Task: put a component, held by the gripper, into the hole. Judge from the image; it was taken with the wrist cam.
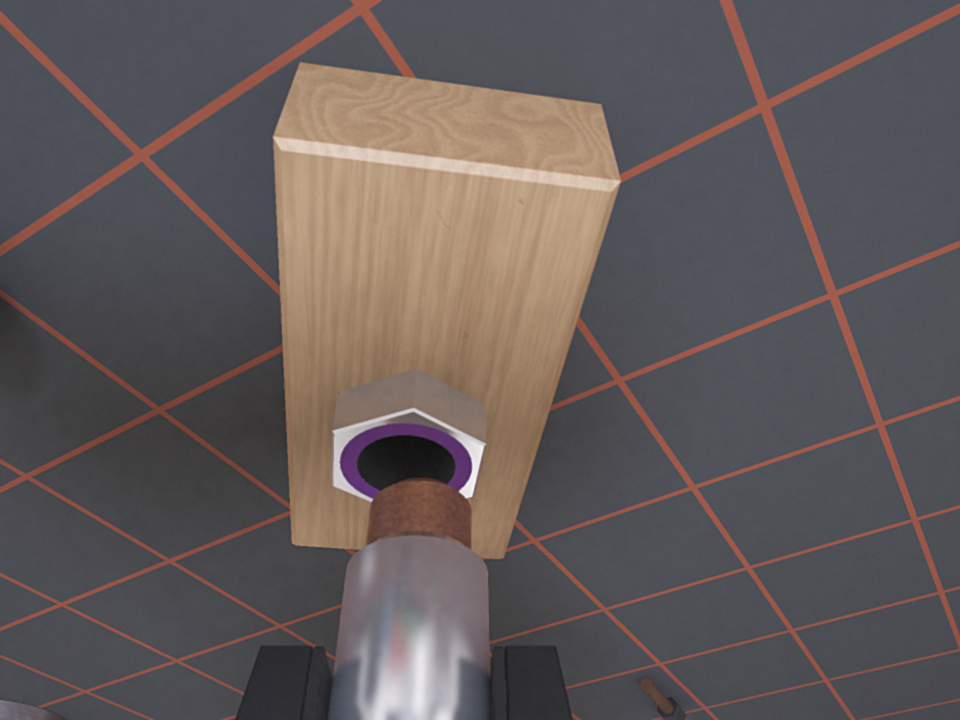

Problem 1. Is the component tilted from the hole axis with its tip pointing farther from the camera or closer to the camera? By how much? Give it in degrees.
0 deg
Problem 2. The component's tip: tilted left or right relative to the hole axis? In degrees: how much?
0 deg
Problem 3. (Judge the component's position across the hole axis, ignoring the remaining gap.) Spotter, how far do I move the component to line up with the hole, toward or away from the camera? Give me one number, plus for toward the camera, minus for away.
-1.5 mm
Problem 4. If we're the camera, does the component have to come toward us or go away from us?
away from us
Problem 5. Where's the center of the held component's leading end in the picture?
(421, 499)
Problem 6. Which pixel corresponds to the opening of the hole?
(406, 466)
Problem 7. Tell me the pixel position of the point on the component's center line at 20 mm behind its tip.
(415, 611)
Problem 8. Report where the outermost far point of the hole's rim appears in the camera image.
(405, 495)
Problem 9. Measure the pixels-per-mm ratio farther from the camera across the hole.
3.6
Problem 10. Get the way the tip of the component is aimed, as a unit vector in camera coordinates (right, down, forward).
[-0.01, -0.71, 0.71]
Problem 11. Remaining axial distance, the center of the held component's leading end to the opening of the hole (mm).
7.7 mm
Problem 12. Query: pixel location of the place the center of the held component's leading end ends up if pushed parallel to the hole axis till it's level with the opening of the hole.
(423, 462)
